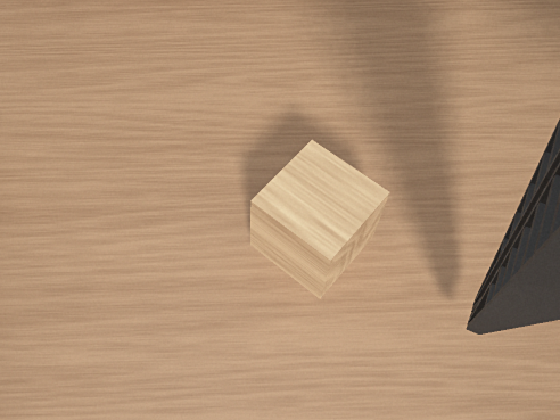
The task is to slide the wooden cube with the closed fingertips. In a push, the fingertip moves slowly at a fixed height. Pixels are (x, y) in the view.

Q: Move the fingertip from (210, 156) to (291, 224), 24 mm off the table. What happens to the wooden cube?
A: It slides, and turns counterclockwise by about 25° (seen from above).
